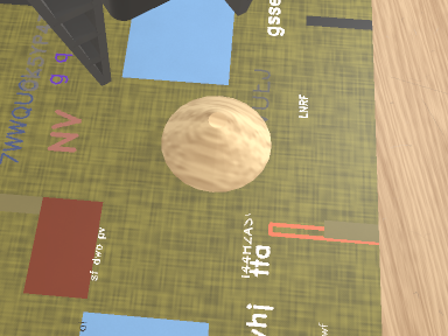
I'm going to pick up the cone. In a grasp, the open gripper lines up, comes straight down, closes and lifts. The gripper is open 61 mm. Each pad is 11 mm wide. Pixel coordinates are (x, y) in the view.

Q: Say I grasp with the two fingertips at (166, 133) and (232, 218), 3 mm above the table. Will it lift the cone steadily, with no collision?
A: No.
